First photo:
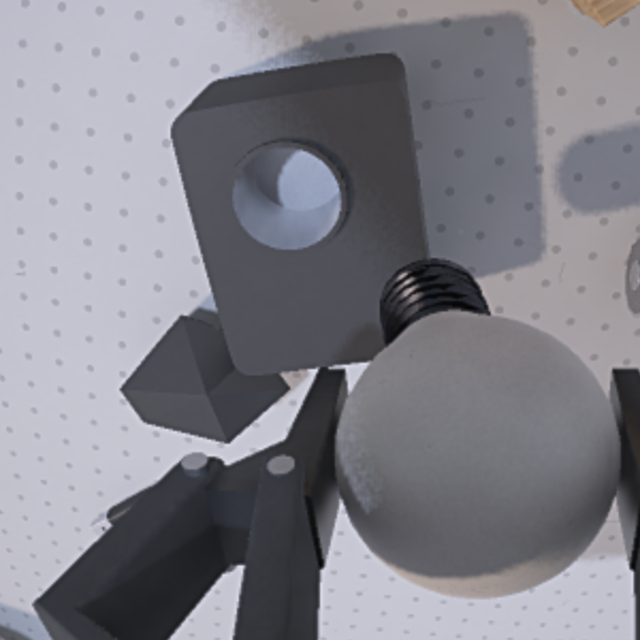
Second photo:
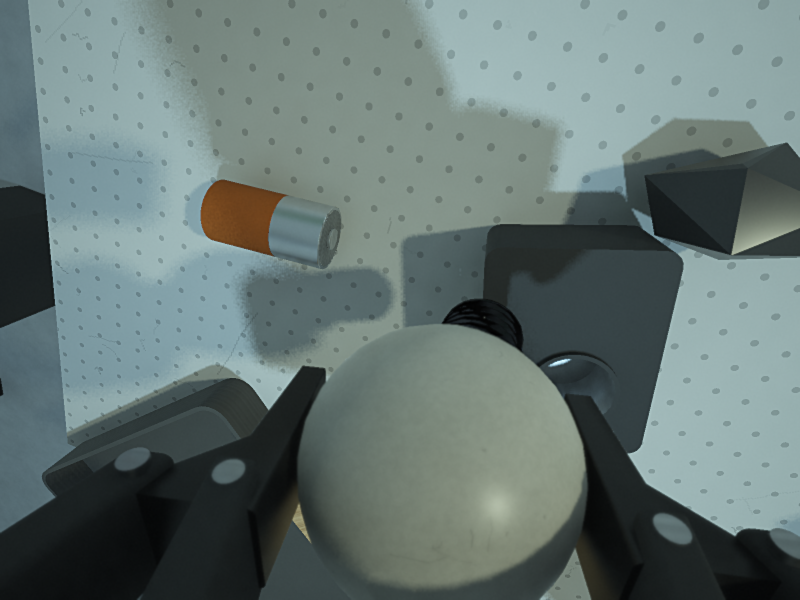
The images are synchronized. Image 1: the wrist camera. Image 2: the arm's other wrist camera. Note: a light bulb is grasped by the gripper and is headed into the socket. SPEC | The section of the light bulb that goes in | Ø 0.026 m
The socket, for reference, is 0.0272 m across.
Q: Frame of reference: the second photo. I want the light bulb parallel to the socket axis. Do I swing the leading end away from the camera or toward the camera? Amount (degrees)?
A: toward, 3 degrees

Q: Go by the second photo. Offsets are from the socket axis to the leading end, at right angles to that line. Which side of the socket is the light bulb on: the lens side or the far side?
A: the lens side

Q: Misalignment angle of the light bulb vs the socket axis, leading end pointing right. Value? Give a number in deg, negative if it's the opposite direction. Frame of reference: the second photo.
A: +6

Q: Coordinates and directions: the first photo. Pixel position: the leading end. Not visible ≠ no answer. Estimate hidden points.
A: (430, 302)

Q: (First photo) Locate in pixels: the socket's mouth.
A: (286, 200)

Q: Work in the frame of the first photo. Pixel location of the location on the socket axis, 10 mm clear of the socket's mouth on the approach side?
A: (280, 216)

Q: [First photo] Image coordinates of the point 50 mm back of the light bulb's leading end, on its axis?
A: (469, 431)

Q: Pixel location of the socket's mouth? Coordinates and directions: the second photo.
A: (572, 392)

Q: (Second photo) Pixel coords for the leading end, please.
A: (481, 334)

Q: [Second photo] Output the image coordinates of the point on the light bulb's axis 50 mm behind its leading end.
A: (446, 435)

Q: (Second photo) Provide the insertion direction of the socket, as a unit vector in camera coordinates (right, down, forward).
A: [0.21, -0.38, 0.90]

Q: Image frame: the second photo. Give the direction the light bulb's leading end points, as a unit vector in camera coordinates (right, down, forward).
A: [0.32, -0.35, 0.88]

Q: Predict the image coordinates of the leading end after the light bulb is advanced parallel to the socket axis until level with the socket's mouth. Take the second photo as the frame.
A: (483, 317)

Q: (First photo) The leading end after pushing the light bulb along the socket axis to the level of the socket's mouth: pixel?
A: (428, 278)
